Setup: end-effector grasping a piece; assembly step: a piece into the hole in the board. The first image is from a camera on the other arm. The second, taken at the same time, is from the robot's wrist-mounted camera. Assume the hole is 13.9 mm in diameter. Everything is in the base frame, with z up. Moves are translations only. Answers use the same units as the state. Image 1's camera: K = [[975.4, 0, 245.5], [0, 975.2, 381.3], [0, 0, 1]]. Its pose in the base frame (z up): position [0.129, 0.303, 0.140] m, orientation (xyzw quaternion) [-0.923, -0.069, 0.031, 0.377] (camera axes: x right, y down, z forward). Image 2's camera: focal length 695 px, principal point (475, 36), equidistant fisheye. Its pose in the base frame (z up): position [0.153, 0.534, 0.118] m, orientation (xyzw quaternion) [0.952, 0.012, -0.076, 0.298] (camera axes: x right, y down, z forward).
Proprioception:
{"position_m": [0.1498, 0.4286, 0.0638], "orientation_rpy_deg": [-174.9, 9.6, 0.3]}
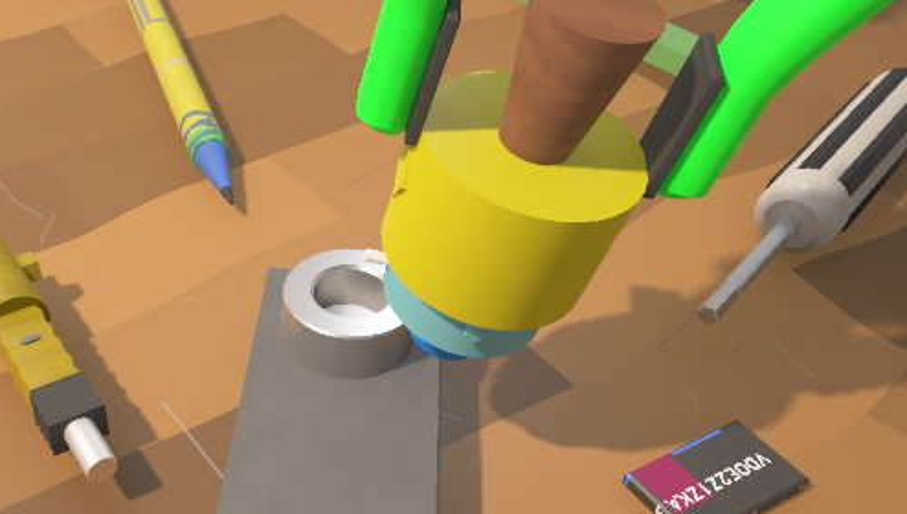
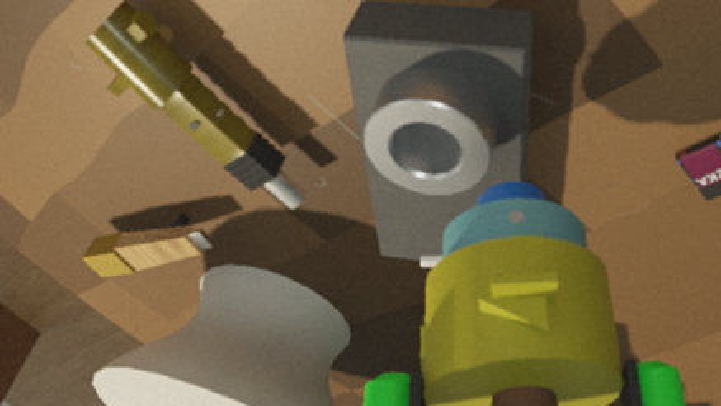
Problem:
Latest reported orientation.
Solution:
[-174.9, 9.6, 0.3]
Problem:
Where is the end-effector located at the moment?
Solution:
[0.1498, 0.4286, 0.0638]
